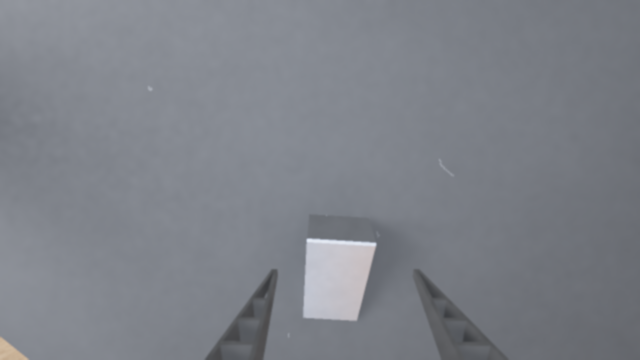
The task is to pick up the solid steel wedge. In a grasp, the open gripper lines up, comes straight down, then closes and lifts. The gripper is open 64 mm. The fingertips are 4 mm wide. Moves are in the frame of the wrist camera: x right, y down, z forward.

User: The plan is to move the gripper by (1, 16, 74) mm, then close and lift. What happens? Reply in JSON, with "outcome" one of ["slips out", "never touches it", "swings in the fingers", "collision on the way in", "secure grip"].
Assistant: {"outcome": "secure grip"}
